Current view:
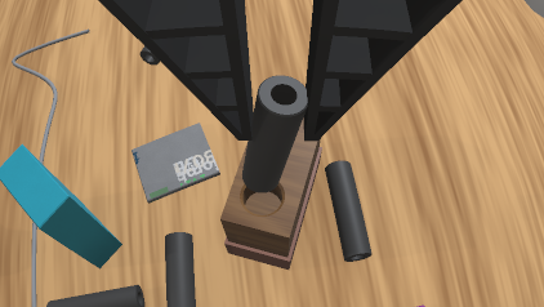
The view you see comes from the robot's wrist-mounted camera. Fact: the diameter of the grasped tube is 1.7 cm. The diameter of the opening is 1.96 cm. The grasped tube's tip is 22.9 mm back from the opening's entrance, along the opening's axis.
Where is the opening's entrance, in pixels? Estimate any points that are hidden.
(262, 195)
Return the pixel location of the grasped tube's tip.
(261, 175)
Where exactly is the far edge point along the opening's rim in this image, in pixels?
(260, 177)
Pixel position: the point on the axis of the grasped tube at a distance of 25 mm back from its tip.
(268, 147)
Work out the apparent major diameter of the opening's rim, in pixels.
40
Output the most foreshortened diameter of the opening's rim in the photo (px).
36
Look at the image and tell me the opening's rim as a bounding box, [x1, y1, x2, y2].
[242, 177, 282, 214]
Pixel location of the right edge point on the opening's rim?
(282, 194)
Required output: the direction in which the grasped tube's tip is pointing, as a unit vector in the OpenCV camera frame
[-0.16, 0.26, 0.95]
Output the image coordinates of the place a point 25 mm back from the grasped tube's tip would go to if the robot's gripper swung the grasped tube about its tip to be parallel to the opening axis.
(258, 147)
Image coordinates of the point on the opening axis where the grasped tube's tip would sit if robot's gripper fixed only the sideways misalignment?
(260, 175)
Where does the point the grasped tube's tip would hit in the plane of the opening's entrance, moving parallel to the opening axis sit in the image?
(262, 195)
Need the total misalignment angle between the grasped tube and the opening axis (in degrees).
9
